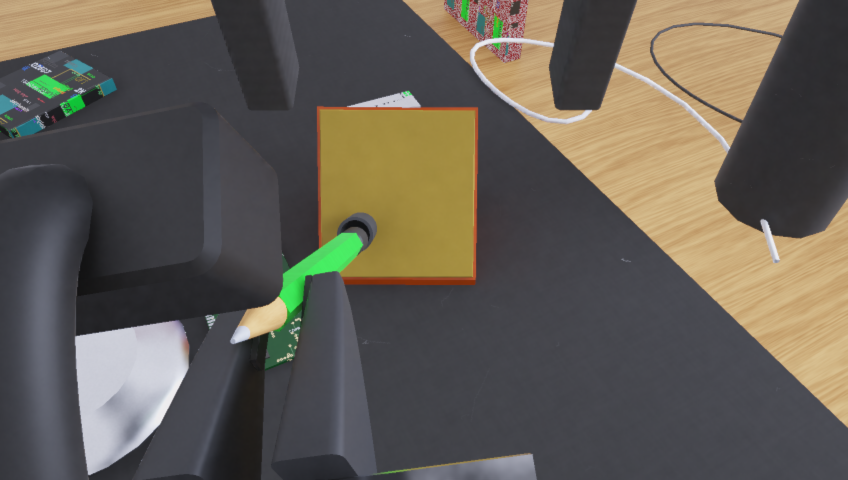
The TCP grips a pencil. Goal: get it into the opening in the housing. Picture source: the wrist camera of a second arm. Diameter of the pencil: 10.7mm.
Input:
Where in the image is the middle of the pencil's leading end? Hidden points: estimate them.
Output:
[355, 239]

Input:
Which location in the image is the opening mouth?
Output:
[354, 234]

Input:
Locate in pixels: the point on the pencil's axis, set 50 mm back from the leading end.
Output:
[326, 263]

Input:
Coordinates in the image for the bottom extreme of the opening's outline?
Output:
[355, 249]

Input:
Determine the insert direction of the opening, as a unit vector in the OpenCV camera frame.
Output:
[-0.01, -0.11, 0.99]

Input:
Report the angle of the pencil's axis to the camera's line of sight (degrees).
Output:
14°

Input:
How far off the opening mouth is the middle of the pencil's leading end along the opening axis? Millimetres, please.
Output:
Unclear from nearly end-on: probably 28 to 58 mm. A side view would help.

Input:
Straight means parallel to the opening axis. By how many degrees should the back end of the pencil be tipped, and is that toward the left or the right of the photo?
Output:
6°, toward the right.

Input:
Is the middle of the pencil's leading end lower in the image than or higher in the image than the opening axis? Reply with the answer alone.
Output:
higher

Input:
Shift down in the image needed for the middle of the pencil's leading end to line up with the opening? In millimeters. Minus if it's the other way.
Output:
1.6

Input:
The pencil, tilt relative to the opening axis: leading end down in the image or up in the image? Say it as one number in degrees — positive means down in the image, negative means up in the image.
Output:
-3

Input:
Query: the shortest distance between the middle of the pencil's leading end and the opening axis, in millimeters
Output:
3.9 mm
